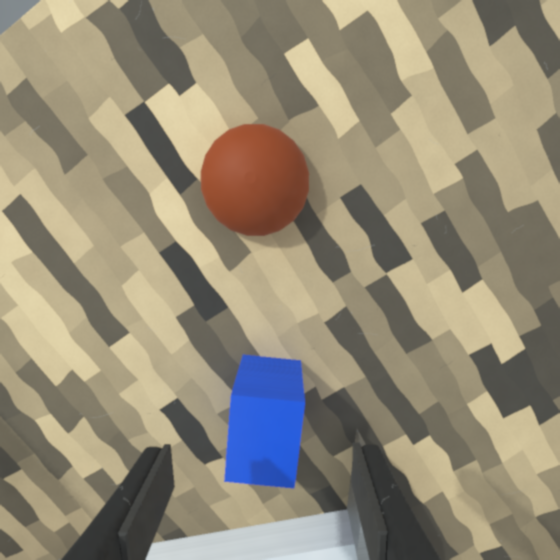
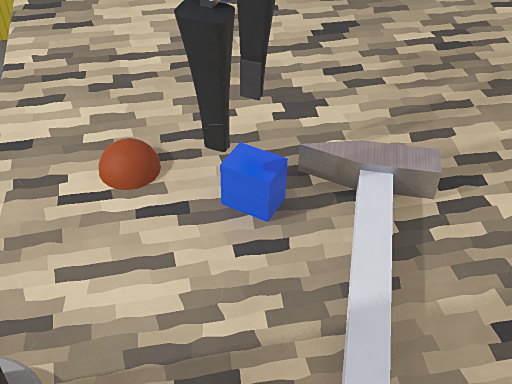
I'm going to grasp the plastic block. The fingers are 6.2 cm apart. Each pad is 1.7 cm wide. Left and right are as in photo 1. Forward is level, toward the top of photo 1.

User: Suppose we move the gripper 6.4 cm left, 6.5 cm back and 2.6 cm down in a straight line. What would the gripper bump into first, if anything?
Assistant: Nothing
